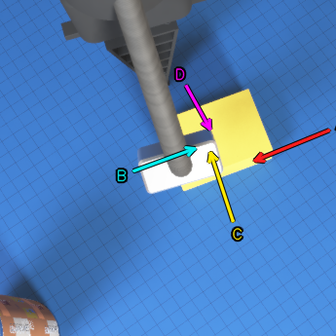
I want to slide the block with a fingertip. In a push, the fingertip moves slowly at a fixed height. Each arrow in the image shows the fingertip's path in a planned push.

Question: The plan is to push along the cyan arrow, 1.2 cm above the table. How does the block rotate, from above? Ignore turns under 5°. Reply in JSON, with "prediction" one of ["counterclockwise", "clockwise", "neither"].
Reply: {"prediction": "neither"}
